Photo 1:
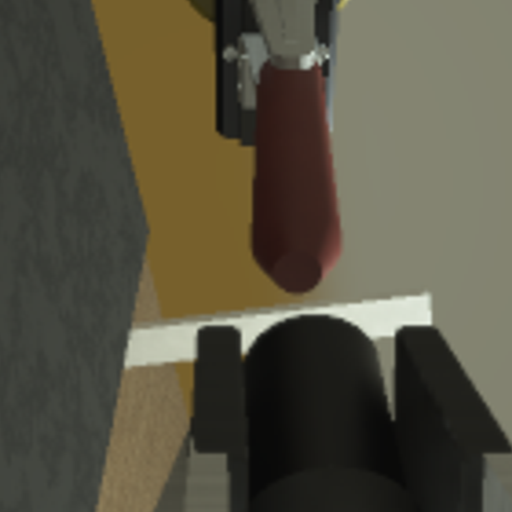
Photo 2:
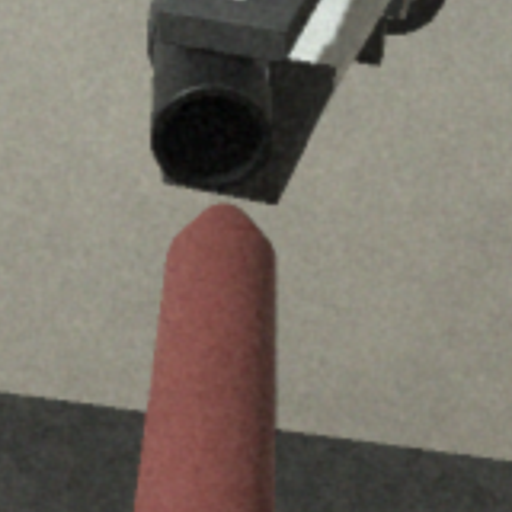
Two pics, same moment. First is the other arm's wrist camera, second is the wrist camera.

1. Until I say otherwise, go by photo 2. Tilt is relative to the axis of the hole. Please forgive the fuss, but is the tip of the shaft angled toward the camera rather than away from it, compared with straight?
No
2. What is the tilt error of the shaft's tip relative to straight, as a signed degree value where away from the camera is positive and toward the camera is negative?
+3°
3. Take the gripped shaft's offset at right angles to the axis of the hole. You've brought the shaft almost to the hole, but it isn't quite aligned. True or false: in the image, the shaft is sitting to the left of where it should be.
False
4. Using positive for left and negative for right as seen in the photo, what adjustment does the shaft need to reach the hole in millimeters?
+1.6 mm
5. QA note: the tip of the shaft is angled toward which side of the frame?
Right
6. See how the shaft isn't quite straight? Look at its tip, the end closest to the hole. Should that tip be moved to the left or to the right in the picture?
Left
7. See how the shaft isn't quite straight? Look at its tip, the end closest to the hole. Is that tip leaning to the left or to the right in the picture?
Right
